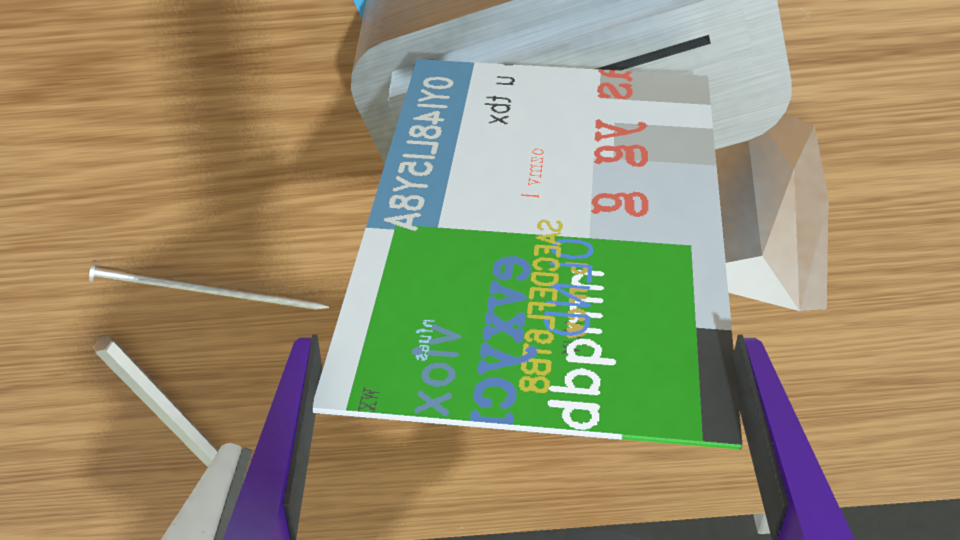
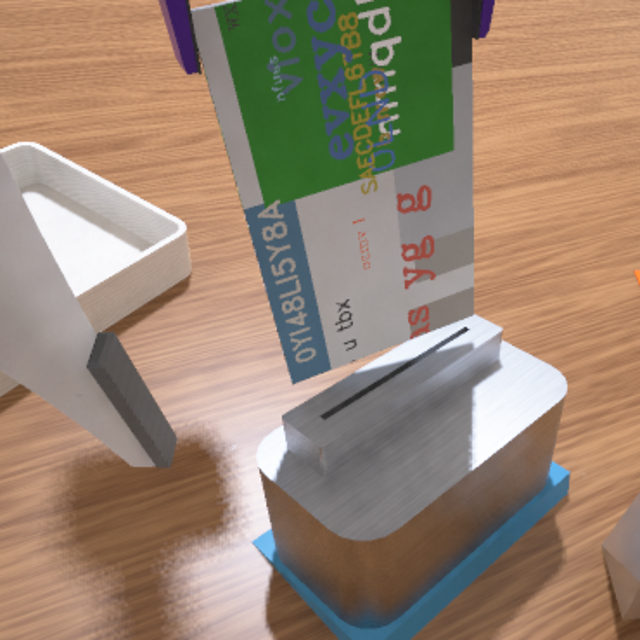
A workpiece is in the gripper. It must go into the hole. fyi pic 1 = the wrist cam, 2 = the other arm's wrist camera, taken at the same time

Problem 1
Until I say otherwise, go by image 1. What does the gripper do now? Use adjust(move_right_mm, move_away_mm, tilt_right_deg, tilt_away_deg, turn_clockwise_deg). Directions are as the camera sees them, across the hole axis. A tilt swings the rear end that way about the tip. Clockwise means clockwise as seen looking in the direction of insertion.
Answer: adjust(1.1, 5.3, 6, -1, -19)
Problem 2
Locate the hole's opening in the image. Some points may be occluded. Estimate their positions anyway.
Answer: [567, 81]
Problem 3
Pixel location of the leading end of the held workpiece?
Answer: [560, 68]
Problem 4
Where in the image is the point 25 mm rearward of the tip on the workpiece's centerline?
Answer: [552, 146]
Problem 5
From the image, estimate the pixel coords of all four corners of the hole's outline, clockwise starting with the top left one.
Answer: [433, 117], [707, 35], [709, 44], [437, 125]
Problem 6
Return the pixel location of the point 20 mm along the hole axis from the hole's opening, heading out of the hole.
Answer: [574, 138]
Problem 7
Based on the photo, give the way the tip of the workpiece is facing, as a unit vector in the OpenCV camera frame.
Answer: [0.11, -0.67, 0.74]
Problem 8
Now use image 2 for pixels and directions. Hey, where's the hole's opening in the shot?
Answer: [400, 369]
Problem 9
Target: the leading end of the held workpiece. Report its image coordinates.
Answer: [386, 348]
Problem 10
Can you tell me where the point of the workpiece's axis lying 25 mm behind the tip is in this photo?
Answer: [375, 269]
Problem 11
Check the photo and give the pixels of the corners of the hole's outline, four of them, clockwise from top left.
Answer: [320, 415], [464, 327], [469, 329], [325, 419]
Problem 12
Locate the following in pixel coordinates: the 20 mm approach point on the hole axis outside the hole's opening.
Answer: [400, 306]
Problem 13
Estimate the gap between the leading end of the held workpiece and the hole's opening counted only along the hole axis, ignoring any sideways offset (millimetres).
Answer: 4.2
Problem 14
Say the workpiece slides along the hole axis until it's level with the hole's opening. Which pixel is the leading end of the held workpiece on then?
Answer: [386, 361]
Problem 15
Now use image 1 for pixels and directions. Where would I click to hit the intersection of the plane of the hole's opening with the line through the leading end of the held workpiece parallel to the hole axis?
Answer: [559, 57]
